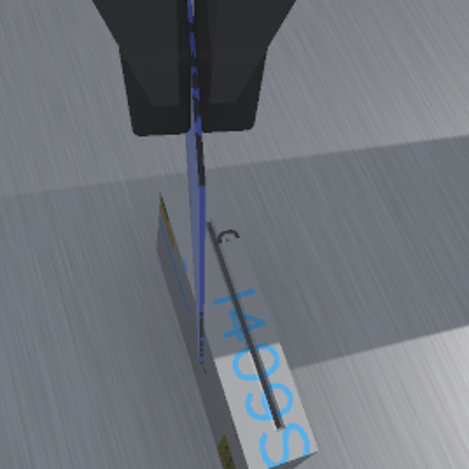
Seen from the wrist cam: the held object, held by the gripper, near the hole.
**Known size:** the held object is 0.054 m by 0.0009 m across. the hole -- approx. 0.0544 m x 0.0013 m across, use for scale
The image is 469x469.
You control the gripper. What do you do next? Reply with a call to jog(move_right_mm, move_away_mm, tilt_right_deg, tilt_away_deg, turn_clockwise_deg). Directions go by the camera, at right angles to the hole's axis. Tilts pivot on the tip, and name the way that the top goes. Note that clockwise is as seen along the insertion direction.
jog(16.1, -5.5, 5, -1, -14)
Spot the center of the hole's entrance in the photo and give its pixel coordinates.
(242, 318)
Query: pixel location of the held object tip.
(193, 247)
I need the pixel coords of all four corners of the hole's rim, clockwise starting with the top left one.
(207, 225), (212, 223), (280, 422), (275, 424)
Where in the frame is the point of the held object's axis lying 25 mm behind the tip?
(193, 200)
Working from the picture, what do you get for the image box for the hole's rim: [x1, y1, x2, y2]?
[207, 223, 280, 424]
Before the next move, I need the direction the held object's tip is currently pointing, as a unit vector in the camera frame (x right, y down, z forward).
[0.01, 0.56, 0.83]
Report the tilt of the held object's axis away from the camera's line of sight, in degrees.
22
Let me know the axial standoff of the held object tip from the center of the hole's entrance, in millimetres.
23.9
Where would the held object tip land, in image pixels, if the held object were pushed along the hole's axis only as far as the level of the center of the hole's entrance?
(188, 278)
